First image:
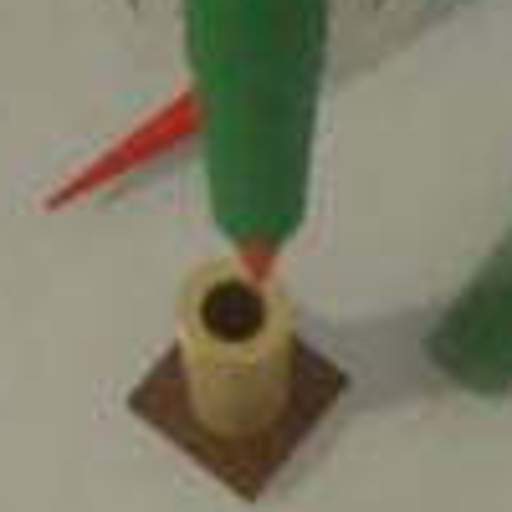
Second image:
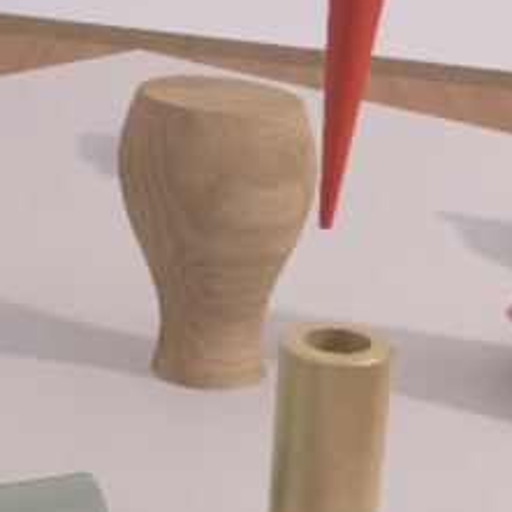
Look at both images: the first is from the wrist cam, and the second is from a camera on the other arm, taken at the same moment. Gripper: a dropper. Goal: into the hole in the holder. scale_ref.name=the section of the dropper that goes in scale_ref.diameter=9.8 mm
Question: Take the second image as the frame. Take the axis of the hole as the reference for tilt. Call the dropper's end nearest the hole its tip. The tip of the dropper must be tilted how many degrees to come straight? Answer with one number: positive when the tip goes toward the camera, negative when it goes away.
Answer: -7°

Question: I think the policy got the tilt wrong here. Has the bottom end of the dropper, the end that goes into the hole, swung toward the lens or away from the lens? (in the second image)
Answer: toward

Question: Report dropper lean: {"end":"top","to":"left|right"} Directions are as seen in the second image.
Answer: {"end":"top","to":"right"}

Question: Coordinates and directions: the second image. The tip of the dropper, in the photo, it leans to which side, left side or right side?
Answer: left

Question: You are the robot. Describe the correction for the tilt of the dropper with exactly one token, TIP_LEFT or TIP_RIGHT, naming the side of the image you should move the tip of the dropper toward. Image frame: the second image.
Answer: TIP_RIGHT

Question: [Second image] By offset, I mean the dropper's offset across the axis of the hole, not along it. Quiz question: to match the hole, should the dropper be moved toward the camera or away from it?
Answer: Toward it

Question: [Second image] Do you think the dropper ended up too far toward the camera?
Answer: No

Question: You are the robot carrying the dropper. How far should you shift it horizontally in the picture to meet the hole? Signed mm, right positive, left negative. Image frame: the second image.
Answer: +3 mm

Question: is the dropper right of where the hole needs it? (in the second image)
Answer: no

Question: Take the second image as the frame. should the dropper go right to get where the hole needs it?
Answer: yes
